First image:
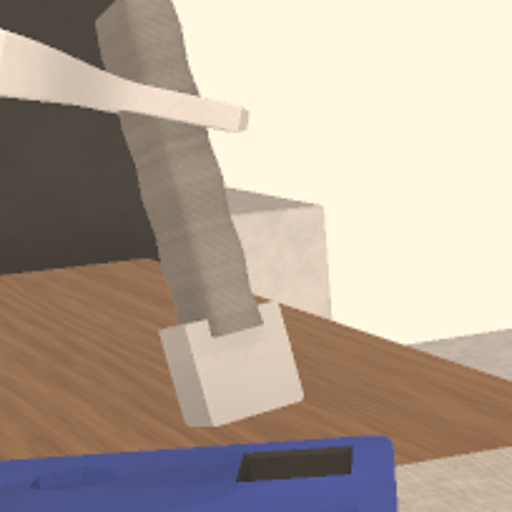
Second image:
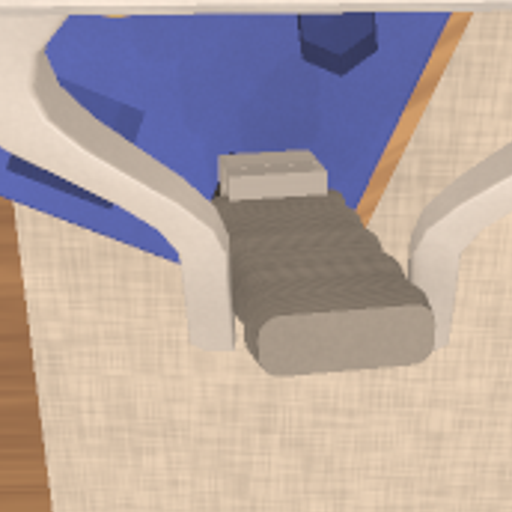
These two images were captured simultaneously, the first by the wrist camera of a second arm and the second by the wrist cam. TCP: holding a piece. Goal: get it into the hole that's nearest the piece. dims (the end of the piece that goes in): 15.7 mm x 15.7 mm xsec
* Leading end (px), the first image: (244, 413)
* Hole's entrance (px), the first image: (296, 463)
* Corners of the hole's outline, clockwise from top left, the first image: (248, 453), (347, 447), (346, 473), (241, 480)
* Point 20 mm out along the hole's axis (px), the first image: (286, 344)
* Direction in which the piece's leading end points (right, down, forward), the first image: [0.25, 0.96, 0.12]
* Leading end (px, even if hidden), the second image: (264, 196)
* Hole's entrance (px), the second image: (258, 214)
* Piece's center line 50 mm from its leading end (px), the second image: (319, 292)
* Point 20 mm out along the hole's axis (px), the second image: (252, 261)
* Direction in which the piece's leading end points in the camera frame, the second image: [-0.16, -0.42, 0.90]
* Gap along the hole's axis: 9 mm
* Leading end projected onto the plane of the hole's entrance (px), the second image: (266, 176)
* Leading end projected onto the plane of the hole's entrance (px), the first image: (249, 468)
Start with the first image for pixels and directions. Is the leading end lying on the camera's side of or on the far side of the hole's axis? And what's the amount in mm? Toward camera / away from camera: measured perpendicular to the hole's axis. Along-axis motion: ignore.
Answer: Camera's side, 1 mm
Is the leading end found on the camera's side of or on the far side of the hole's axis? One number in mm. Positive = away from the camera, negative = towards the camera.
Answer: -1
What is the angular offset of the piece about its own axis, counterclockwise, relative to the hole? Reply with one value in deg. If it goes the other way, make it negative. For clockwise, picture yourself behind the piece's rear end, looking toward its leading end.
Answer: 23
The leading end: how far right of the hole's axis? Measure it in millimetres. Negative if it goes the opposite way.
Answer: -8
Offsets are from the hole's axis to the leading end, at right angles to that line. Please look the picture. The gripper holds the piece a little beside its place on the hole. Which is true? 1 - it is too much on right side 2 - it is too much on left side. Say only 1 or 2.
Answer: 2
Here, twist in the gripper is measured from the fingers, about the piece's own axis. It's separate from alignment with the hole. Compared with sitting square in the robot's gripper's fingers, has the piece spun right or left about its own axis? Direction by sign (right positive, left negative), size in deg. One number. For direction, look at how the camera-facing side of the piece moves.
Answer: 1
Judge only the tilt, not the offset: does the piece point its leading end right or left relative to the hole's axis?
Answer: Right
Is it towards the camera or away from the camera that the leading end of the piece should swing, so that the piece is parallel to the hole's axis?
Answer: Away
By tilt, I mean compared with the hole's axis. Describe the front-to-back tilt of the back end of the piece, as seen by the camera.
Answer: Leaning away from the camera
